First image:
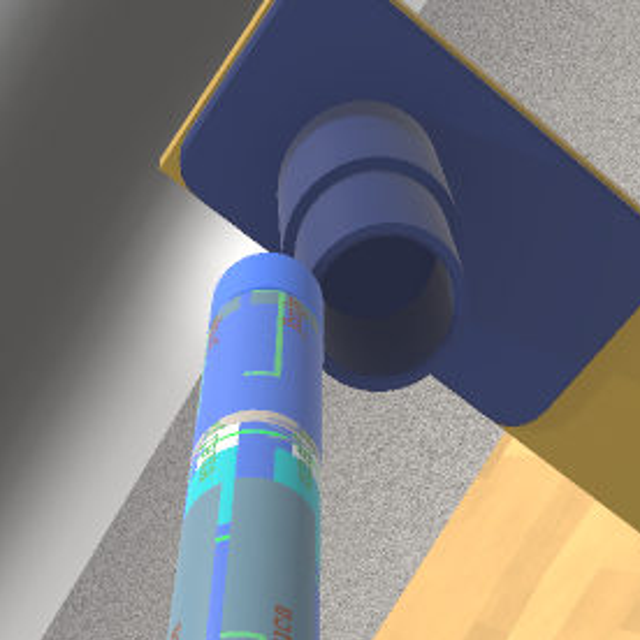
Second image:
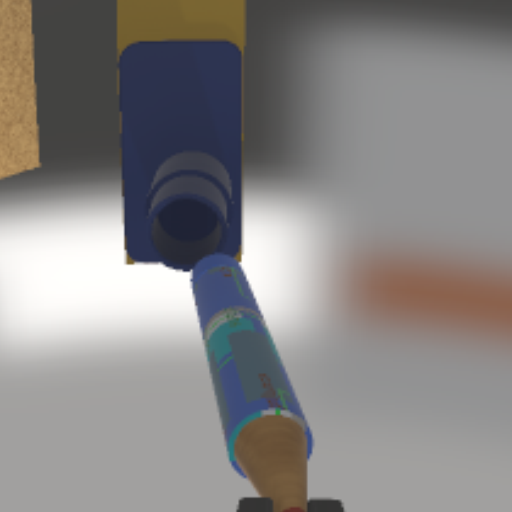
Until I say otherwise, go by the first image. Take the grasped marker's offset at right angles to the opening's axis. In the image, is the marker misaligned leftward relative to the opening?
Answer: Yes

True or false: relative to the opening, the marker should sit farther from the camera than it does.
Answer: True

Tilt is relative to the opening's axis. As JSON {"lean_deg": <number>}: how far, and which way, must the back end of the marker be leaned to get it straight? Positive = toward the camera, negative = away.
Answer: {"lean_deg": 4}

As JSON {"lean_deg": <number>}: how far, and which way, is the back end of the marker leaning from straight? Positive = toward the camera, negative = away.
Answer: {"lean_deg": -4}

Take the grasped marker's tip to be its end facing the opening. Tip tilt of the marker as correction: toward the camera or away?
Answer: As correction, the tip should be tilted 4° away from the camera.

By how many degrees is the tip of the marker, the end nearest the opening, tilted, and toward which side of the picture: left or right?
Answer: 3° to the right

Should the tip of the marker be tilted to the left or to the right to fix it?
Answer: The tip should be tilted to the left.
